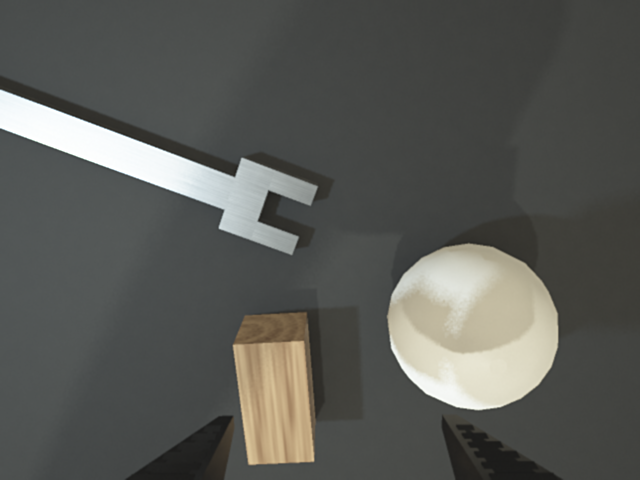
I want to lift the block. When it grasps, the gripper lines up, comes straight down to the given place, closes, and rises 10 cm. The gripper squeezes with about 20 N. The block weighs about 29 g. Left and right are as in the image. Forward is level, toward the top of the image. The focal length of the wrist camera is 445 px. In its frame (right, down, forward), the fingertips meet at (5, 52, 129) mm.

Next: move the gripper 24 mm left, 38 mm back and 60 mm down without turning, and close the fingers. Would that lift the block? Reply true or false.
true

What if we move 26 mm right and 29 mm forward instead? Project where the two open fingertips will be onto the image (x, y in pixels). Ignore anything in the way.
(325, 332) and (547, 331)

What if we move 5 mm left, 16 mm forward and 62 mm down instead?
(250, 289) and (395, 288)

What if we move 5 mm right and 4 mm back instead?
(252, 434) and (458, 433)
